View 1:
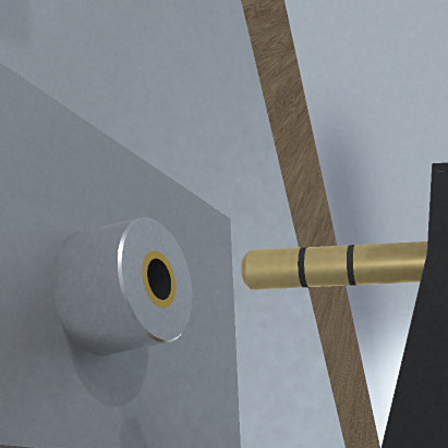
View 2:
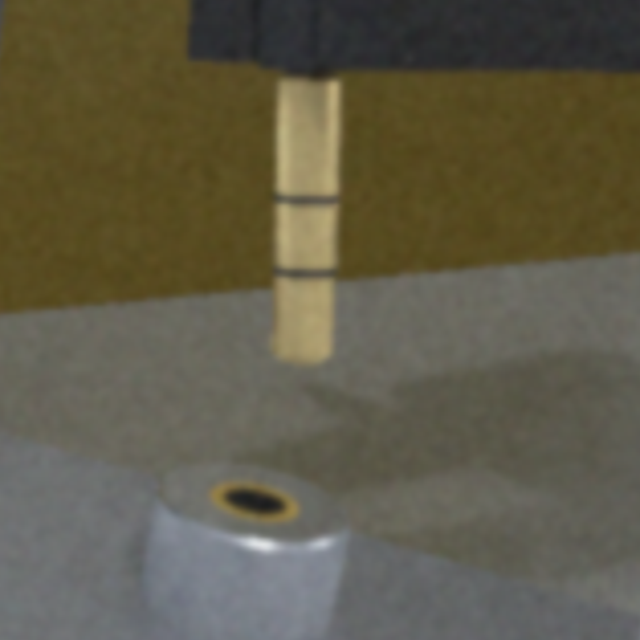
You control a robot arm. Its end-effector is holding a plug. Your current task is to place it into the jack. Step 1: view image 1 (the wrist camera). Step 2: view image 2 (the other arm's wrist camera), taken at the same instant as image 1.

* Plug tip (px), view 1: (245, 270)
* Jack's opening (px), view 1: (159, 279)
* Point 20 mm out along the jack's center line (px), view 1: (273, 254)
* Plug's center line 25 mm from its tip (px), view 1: (403, 262)
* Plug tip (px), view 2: (301, 360)
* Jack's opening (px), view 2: (254, 501)
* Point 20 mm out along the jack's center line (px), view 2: (289, 325)
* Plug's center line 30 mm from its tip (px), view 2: (310, 69)
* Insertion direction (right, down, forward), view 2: [-0.17, 0.93, 0.33]
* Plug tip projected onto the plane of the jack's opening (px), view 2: (273, 498)
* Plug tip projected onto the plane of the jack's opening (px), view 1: (154, 289)
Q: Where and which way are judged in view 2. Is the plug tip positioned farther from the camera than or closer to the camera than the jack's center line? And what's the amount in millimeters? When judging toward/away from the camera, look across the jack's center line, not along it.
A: Farther, 1.9 mm
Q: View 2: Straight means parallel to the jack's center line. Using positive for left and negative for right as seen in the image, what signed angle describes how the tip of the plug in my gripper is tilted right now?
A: -9.5°
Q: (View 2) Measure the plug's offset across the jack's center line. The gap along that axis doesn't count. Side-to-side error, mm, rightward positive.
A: 1.9 mm
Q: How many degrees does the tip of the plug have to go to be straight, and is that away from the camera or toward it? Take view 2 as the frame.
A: 7.9°, away from the camera
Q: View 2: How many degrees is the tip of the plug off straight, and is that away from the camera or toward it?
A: 7.9°, toward the camera
